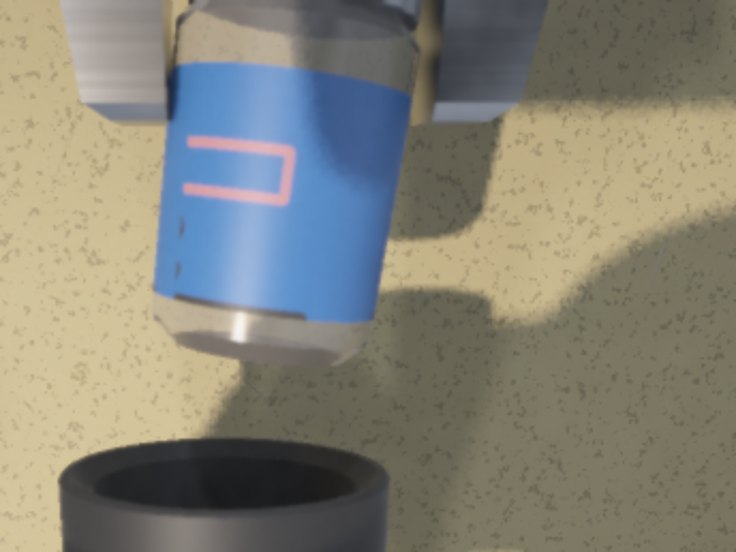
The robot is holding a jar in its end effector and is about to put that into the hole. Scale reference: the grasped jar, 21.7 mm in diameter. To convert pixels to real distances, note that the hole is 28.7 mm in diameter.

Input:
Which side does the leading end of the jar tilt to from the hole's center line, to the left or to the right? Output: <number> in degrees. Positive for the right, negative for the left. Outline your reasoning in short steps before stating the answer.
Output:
Leading end at [257, 347]
20 mm back along its center line: [285, 129]
If it were straight, that would be at [259, 129]
The difference has a component of 26.2 px to the right
At about 10.8 px/mm, that's 26.2 / 10.8 = 2.4 mm
Its tail end leans asin(2.4 / 20) = 7° that way, so its leading end points to the left
Answer: -7
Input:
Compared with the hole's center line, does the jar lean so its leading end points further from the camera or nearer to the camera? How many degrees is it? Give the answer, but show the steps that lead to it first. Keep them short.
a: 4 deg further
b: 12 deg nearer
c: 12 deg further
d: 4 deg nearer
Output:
If it were straight, the jar would be seen about 85° from end-on
It's seen about 81° from end-on
Its tail end leans 85 - 81 = 4° nearer to the camera, so its leading end points further from the camera
Answer: a
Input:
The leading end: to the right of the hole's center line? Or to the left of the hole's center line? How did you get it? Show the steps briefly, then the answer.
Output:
Leading end at [257, 347], hole at [224, 468]
Gap along the axis ≈ 12.9 mm
Pushed straight in, it lands at [256, 472]
Its miss has a component of 32.0 px to the right
Scale that way ≈ 9.44 px/mm
Offset = 32.0 / 9.44 = 3.4 mm
Answer: Right
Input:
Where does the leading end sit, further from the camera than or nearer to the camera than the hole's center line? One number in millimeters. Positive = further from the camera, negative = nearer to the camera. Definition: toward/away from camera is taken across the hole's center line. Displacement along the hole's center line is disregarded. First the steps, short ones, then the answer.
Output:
Leading end at [257, 347], hole at [224, 468]
Gap along the axis ≈ 12.9 mm
Pushed straight in, it lands at [256, 472]
Its miss has a component of 4.5 px nearer to the camera
Scale that way ≈ 2.17 px/mm
Offset = 4.5 / 2.17 = 2.1 mm
Answer: -2.1
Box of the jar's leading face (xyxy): [169, 330, 345, 366]
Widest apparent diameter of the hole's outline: 270 px
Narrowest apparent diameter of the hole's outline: 62 px
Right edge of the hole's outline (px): [358, 468]
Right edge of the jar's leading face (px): [344, 358]
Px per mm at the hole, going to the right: 9.3
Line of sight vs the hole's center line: 77 deg
